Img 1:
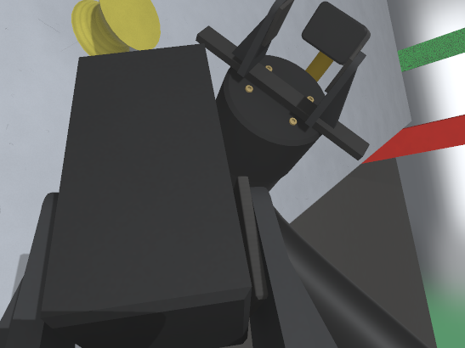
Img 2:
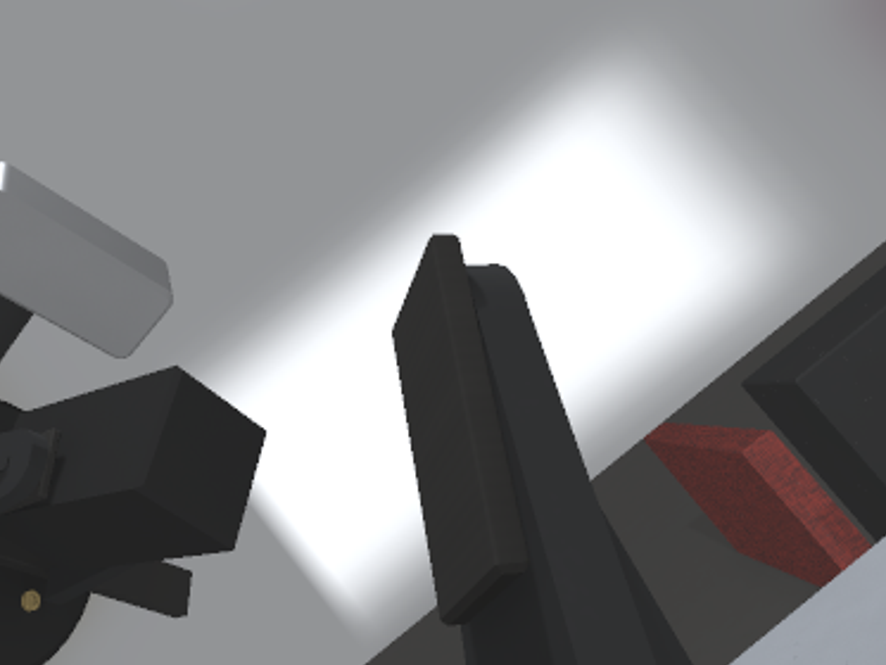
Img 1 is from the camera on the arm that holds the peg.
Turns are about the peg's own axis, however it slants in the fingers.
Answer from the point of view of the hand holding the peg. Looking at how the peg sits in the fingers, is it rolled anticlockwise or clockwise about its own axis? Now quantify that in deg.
Anticlockwise, 9 deg
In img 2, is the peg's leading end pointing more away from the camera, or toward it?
Toward
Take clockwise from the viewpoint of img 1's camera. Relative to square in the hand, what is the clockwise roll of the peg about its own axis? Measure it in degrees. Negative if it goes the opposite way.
-9
